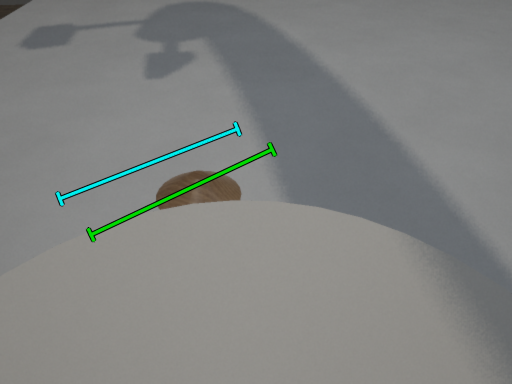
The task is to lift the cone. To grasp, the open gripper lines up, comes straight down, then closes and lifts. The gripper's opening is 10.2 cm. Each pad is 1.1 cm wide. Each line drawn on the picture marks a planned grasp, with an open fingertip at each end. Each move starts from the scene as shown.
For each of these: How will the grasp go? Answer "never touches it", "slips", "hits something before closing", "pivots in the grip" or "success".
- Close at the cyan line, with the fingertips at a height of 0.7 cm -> never touches it
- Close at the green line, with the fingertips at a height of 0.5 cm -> slips
